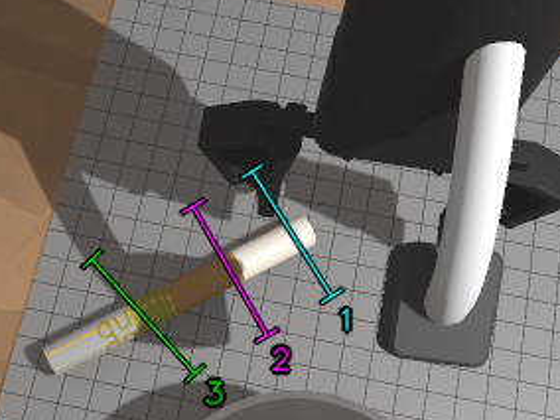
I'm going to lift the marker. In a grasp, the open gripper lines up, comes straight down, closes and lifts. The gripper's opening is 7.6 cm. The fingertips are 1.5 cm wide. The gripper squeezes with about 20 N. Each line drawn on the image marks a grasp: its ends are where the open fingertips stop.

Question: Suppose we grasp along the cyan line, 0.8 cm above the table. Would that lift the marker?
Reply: Yes
